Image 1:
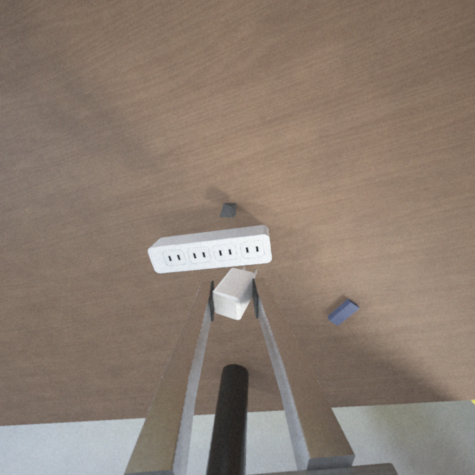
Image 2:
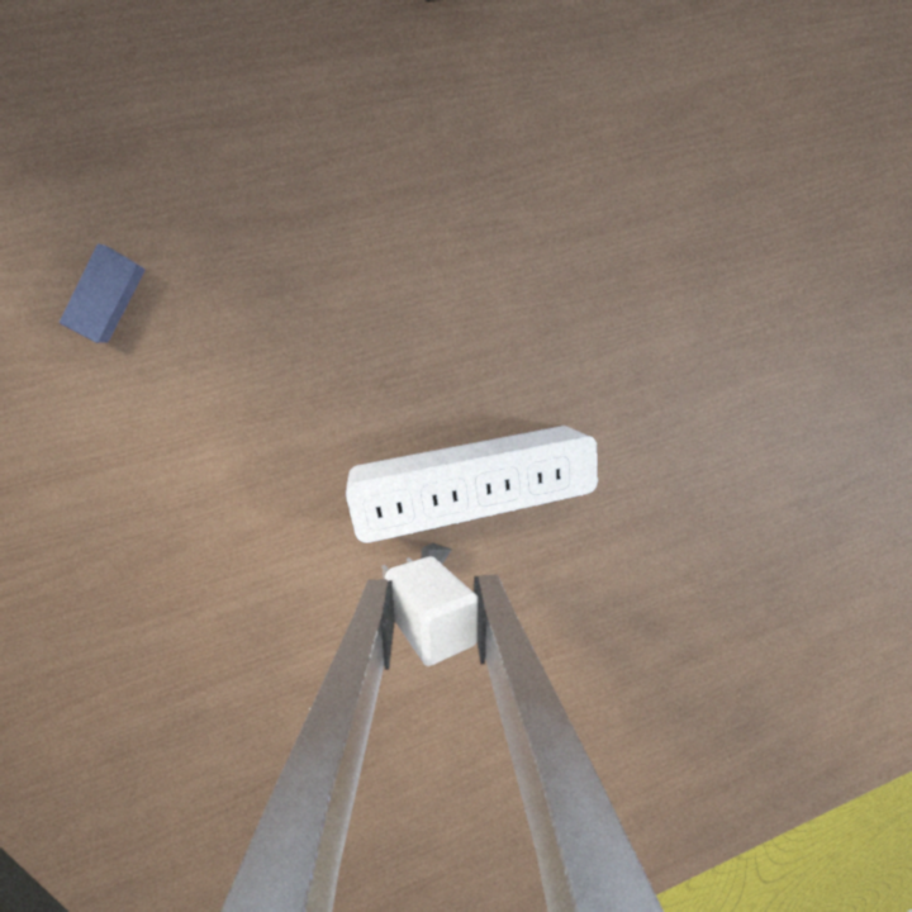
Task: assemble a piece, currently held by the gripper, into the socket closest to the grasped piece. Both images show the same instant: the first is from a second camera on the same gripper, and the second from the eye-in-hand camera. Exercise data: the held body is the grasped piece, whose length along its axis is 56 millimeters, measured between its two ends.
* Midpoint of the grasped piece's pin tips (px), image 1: (250, 269)
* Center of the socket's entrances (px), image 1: (252, 249)
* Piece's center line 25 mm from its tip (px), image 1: (240, 284)
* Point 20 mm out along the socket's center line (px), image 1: (251, 257)
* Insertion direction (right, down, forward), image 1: [0.09, -0.40, 0.91]
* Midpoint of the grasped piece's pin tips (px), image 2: (395, 567)
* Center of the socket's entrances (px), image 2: (389, 510)
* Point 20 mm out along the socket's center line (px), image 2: (391, 524)
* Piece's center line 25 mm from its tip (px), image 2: (418, 592)
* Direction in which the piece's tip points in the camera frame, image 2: [-0.51, -0.20, 0.83]
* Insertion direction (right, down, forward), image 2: [-0.21, -0.28, 0.94]
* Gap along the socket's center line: 55.0 mm
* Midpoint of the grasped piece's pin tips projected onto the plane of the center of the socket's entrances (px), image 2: (390, 518)
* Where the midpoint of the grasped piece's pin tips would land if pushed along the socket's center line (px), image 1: (252, 245)
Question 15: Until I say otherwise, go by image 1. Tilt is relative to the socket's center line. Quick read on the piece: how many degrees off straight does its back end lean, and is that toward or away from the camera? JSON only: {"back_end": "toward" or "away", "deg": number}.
{"back_end": "away", "deg": 4.0}
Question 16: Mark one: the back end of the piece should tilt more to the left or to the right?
right
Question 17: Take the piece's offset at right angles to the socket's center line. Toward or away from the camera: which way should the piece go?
Away from the camera
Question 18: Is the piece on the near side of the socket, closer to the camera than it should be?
Yes
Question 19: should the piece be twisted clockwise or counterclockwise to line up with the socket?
counterclockwise
